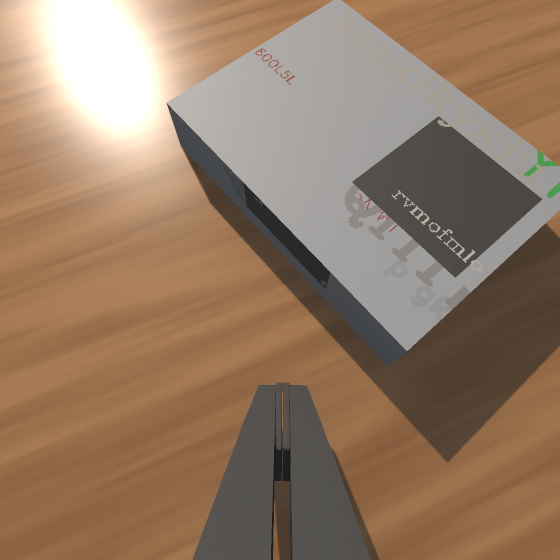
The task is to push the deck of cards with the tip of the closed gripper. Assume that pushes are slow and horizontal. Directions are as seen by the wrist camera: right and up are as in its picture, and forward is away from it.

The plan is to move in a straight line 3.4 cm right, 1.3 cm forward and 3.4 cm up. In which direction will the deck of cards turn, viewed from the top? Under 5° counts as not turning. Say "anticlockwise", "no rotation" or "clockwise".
anticlockwise
